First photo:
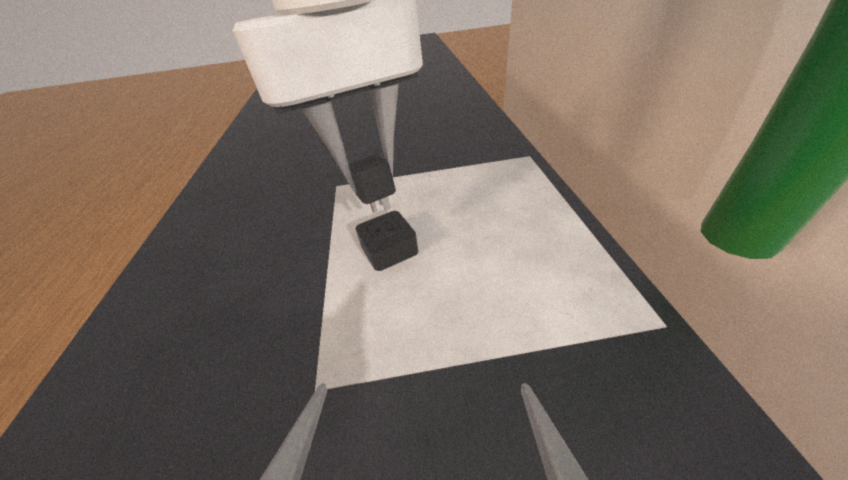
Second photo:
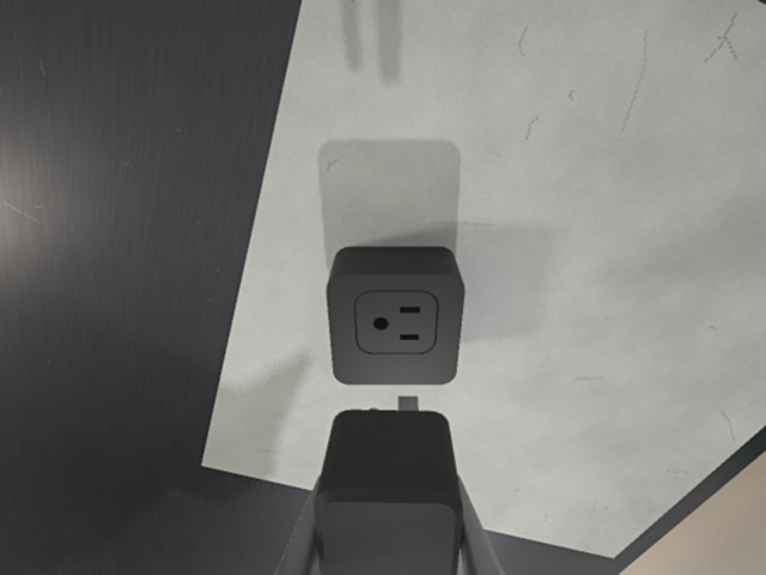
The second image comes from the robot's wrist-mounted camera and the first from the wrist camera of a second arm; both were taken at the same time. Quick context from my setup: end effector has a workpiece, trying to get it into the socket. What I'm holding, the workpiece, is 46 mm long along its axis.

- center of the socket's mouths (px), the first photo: [383, 227]
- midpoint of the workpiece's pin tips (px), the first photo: [380, 208]
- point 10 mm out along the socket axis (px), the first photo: [381, 220]
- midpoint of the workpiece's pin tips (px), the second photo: [391, 413]
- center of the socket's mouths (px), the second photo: [396, 323]
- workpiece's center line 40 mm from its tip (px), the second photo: [388, 522]
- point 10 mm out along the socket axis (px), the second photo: [396, 339]
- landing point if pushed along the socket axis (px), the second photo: [391, 349]
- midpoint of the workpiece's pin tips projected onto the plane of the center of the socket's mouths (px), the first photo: [386, 235]
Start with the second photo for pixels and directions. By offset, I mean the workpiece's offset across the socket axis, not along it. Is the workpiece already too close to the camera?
No
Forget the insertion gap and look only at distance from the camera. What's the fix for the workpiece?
Move it toward the camera.
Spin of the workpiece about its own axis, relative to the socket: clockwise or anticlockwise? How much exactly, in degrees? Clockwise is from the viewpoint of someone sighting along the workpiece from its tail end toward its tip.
0°
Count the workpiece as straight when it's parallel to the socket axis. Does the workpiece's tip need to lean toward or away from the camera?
It needs to lean toward the camera.
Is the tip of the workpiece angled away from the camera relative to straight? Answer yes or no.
yes
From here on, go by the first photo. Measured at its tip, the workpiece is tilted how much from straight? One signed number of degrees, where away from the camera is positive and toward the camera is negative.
-7°
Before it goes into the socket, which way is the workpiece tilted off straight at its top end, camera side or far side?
Far side
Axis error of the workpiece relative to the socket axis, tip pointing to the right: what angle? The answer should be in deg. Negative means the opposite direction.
3
